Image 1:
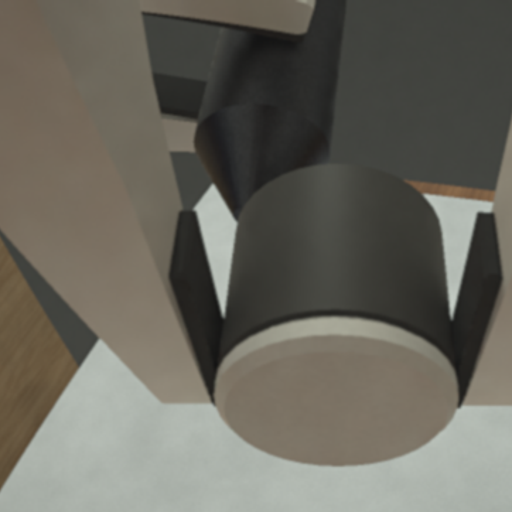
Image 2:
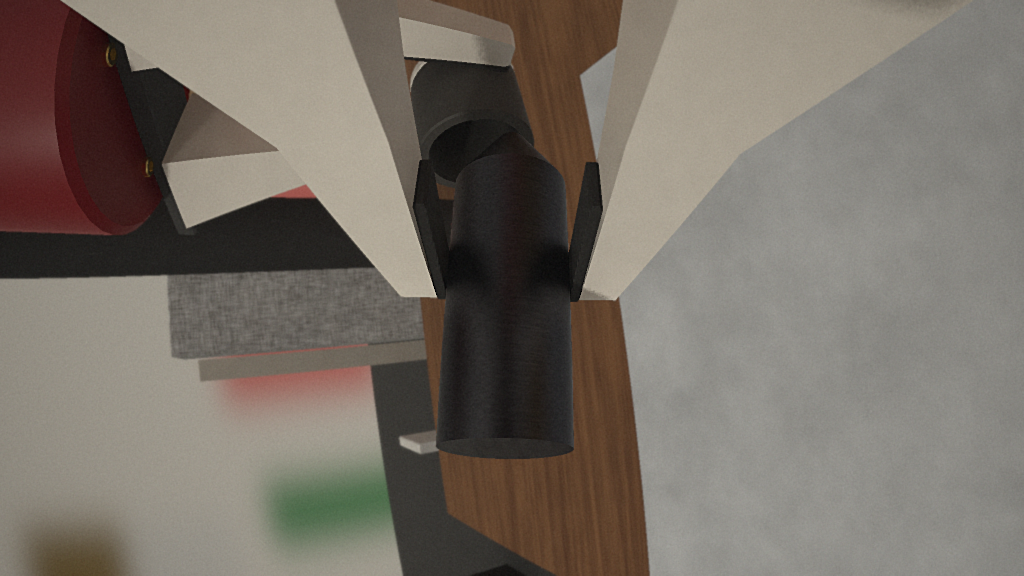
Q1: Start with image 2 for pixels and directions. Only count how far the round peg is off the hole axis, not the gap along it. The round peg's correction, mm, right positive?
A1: -7.2 mm
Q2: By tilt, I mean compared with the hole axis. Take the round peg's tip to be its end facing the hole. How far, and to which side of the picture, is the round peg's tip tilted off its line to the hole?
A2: 11.4° to the right
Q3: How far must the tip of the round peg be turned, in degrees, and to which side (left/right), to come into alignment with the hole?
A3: 11.4 degrees, left
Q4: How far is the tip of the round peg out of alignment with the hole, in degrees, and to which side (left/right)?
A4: 11.4 degrees, right
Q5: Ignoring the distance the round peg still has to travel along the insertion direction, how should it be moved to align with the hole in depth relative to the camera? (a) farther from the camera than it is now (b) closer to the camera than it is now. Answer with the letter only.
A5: a
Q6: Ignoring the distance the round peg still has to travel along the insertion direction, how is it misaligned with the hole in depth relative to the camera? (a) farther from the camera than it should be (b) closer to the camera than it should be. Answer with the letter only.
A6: b
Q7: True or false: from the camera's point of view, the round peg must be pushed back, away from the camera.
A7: True
